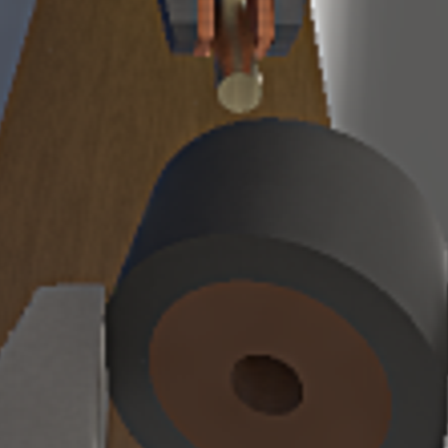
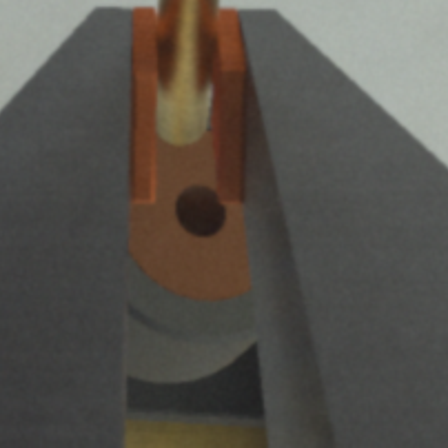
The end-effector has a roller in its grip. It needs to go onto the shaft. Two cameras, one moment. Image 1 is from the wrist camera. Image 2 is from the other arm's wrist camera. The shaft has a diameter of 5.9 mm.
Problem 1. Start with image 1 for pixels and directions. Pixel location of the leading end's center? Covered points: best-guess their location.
[293, 245]

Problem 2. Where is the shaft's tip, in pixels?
[239, 92]

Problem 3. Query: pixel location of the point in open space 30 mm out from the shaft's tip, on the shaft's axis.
[264, 253]

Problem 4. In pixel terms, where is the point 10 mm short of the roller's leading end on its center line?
[280, 313]

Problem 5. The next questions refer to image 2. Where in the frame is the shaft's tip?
[180, 119]

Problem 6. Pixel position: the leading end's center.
[200, 210]

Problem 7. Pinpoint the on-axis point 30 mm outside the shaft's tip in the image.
[174, 215]

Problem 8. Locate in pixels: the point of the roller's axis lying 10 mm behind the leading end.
[178, 237]

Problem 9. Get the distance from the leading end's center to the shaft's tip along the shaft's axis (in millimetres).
28.6

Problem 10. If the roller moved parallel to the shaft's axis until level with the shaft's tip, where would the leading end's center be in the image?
[210, 119]

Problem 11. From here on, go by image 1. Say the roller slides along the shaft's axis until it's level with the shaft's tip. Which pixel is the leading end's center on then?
[264, 93]

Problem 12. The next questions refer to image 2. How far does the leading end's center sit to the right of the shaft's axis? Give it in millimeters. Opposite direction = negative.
3.3

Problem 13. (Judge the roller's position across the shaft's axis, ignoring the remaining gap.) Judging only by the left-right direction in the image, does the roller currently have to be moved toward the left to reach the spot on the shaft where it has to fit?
Yes
